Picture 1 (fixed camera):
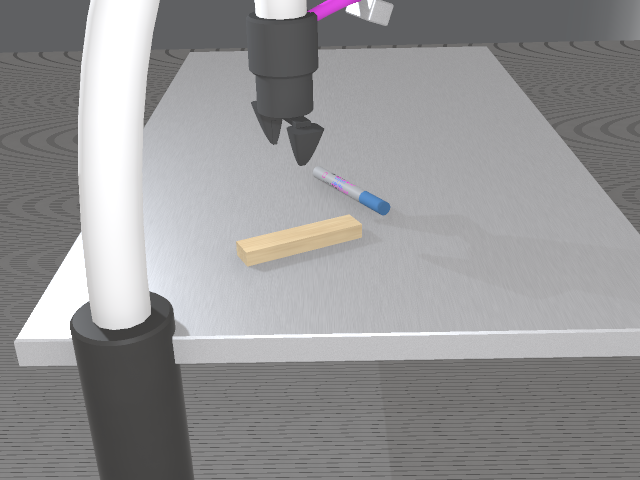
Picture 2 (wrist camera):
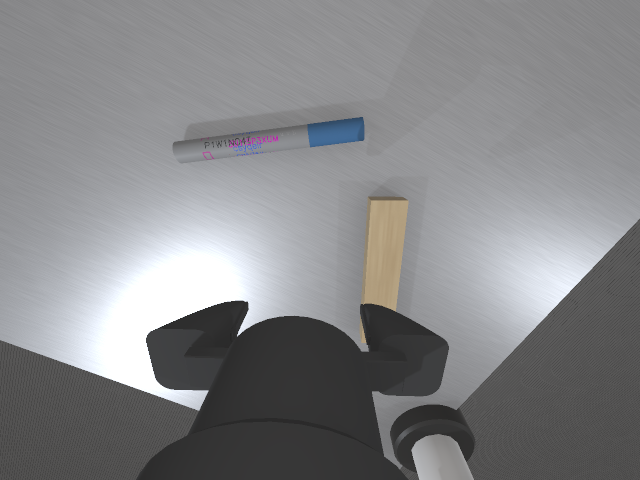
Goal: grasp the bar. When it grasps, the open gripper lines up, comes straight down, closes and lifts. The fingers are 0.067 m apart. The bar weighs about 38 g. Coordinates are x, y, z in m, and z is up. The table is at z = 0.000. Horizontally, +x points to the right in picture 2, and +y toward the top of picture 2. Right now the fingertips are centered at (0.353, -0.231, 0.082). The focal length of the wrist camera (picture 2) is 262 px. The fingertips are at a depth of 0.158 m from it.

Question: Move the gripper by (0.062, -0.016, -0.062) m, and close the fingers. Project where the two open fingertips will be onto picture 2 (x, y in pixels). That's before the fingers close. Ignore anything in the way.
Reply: (343, 280) and (422, 281)

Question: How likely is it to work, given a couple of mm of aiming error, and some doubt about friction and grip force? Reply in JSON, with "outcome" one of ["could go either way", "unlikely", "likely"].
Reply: {"outcome": "unlikely"}

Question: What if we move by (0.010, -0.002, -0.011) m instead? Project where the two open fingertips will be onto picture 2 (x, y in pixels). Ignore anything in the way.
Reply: (269, 298) and (373, 300)

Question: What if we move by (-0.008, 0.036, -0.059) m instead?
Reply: (254, 220) and (341, 222)

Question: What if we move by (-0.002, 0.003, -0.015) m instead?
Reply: (252, 287) and (354, 289)

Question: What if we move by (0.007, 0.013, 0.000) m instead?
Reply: (257, 286) and (372, 289)
